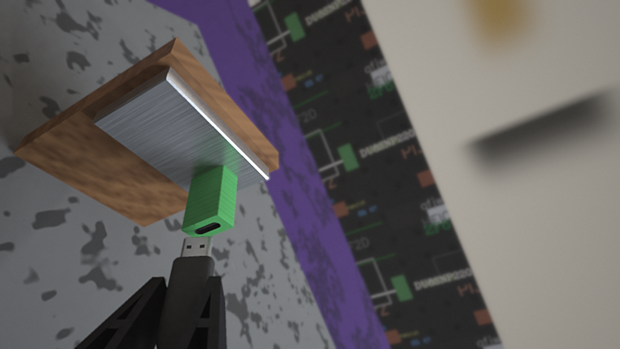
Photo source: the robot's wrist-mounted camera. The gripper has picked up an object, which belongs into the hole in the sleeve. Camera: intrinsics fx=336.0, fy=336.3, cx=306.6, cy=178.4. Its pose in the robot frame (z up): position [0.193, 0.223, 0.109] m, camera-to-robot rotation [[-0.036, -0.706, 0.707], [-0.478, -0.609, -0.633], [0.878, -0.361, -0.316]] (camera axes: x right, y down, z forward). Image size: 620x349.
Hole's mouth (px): (207, 228)
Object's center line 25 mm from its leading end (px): (182, 329)
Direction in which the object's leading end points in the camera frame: [-0.06, -0.75, 0.66]
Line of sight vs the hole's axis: 58°
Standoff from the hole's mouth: 2.3 mm
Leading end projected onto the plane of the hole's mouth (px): (199, 232)
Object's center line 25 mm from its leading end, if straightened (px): (184, 329)
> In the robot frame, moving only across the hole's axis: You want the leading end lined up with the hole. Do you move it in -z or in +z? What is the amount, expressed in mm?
+z, 3.0 mm
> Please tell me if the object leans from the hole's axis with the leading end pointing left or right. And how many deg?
Right, 1°
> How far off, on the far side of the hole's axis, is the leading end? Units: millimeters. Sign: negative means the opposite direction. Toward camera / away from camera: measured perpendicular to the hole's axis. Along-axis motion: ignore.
2.2
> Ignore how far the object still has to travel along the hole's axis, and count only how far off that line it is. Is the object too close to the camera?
No.
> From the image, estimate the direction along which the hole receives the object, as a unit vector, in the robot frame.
[1.00, 0.08, 0.00]
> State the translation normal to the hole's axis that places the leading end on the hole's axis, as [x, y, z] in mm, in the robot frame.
[0.0, 0.1, 3.0]
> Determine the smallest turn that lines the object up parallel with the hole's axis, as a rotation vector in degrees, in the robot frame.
[0, 1, 1]
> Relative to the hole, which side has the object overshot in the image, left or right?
Left
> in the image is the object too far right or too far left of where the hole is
too far left
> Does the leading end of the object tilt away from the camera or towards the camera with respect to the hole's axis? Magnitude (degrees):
0°
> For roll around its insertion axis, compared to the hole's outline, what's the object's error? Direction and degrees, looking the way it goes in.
Clockwise 28°
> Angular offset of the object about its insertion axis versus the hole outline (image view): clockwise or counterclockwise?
clockwise
